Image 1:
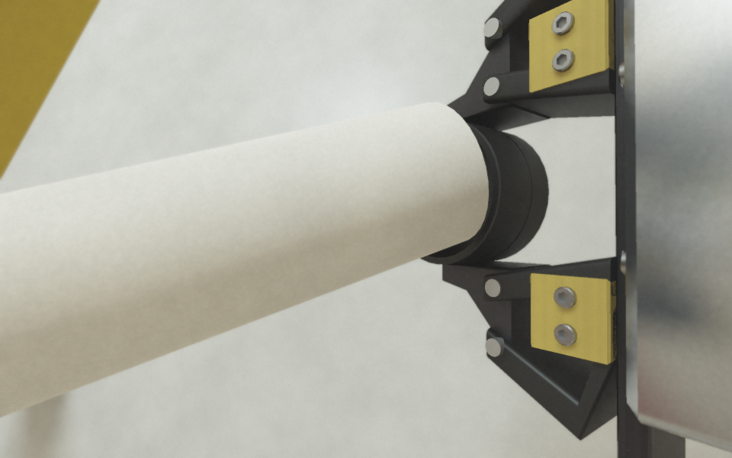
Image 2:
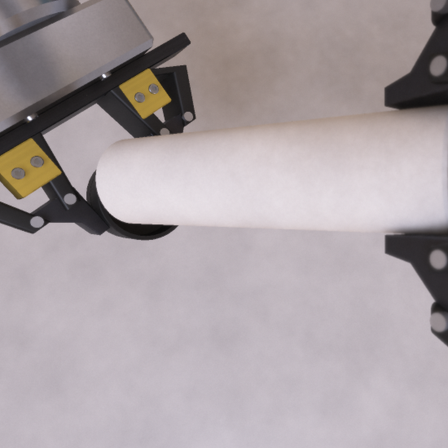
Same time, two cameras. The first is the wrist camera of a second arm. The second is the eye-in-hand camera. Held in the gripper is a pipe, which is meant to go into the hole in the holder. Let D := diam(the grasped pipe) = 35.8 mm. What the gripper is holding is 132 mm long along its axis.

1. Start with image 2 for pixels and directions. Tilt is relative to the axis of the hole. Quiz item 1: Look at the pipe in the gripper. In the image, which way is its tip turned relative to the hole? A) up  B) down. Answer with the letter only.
A
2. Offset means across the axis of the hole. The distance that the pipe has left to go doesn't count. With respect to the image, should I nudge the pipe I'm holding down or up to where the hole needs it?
down
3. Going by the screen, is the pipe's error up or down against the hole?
The error is up on the screen.
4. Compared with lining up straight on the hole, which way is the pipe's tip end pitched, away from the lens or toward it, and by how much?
Toward the lens, 22.2°
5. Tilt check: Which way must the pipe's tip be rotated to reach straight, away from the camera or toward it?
The tip must be rotated 22.2° away from the camera.
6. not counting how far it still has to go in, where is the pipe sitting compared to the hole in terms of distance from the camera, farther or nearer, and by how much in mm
nearer, 7 mm
